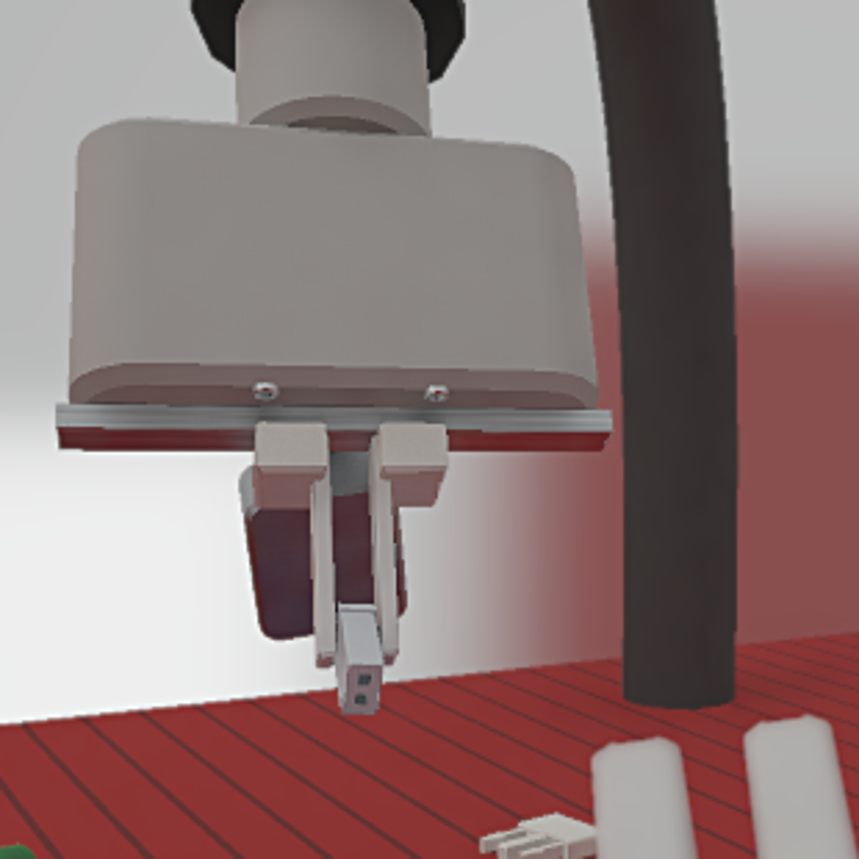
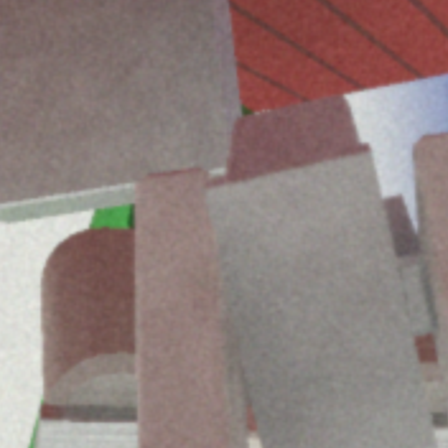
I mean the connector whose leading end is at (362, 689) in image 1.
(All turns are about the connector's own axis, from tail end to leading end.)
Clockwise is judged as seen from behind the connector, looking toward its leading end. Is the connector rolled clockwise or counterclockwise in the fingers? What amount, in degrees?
counterclockwise, 5°

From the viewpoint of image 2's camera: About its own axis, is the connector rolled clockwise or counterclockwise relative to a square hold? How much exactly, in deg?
counterclockwise, 5°

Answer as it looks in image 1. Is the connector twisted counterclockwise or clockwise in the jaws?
clockwise
